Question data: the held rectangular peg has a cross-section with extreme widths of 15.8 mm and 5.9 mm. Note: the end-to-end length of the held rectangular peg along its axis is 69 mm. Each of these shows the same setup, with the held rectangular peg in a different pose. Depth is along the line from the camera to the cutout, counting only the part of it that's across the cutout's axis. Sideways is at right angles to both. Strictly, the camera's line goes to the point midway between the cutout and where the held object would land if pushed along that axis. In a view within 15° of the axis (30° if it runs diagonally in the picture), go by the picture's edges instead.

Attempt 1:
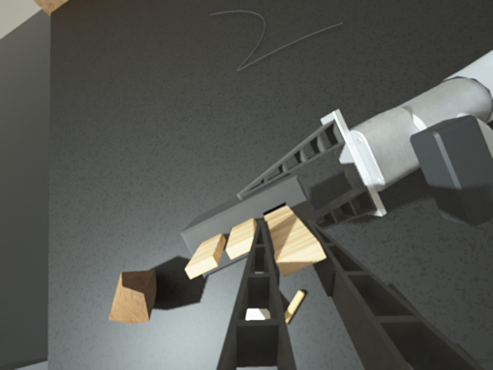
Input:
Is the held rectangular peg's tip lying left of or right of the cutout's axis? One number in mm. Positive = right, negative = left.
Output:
0
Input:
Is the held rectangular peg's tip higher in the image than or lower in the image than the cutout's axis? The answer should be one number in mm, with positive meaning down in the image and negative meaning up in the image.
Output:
0
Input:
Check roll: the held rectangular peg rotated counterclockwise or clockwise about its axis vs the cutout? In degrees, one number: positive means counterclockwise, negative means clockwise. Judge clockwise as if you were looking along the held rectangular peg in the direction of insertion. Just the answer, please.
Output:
0.0

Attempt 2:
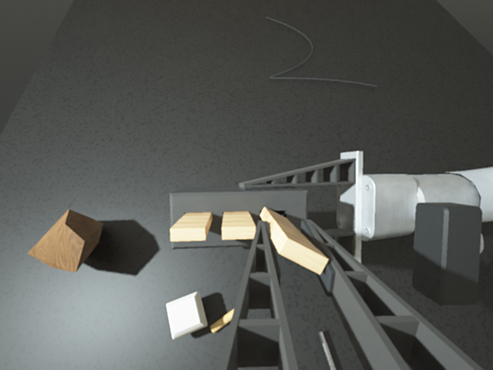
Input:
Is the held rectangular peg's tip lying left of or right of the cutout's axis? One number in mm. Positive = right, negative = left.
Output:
0
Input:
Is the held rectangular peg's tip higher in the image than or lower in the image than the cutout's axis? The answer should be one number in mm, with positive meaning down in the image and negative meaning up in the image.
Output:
0
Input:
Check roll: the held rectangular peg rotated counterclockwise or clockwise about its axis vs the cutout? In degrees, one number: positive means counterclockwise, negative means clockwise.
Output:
-28.5

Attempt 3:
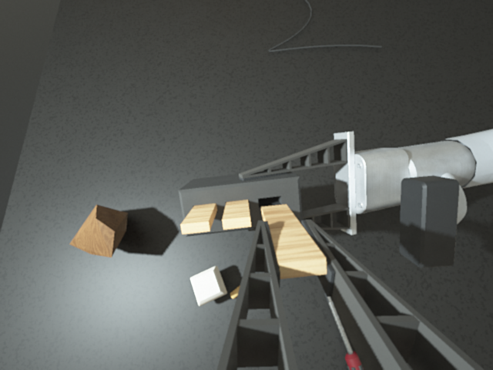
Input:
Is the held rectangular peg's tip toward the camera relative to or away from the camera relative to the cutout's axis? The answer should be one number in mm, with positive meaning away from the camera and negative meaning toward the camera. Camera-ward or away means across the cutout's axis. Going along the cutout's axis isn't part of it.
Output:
-1
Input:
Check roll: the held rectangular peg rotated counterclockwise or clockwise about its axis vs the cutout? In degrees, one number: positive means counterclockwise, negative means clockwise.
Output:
0.0

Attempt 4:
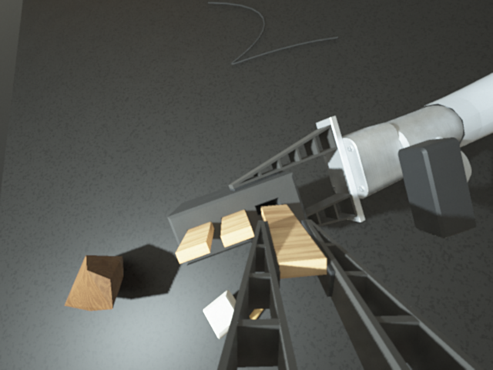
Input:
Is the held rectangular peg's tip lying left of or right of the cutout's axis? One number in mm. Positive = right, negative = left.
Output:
2
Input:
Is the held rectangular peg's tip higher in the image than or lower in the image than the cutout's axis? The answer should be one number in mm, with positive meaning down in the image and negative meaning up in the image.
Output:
1
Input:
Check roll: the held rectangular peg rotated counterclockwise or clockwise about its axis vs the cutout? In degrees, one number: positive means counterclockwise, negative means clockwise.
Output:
-13.3

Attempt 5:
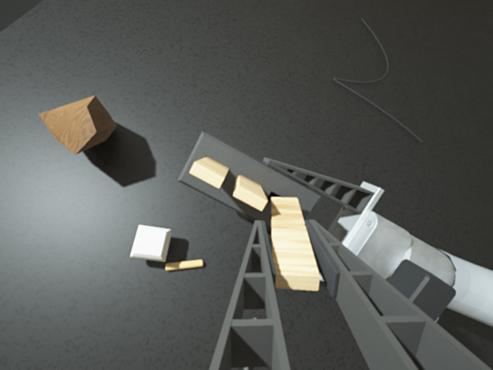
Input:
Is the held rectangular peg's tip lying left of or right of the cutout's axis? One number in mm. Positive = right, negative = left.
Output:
1
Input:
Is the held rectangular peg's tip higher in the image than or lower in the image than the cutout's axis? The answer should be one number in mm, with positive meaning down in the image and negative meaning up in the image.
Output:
-2
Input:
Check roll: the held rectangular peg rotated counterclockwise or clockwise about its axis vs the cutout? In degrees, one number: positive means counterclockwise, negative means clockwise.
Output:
29.1
